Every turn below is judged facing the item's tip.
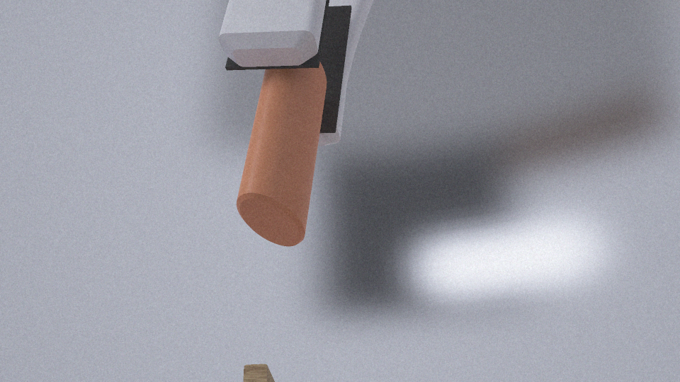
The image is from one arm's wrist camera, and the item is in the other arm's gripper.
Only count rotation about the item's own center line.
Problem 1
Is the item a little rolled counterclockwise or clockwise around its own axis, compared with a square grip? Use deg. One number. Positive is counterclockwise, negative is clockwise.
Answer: +9
